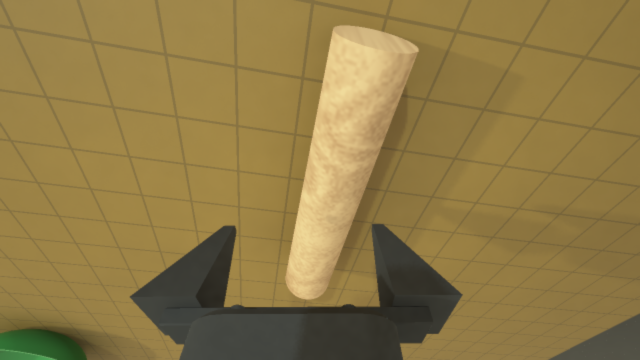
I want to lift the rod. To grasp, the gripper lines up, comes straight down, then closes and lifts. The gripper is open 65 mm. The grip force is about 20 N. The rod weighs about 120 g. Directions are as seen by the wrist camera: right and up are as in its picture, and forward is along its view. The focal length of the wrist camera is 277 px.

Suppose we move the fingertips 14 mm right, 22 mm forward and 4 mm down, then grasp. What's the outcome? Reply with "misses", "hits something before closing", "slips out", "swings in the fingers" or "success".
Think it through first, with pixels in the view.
Open fingertips: (273, 228) and (390, 227)
Their height above the table: 45 mm
Way in: clear.
Between the pads: nothing. They close 8 mm short of it.
Answer: misses
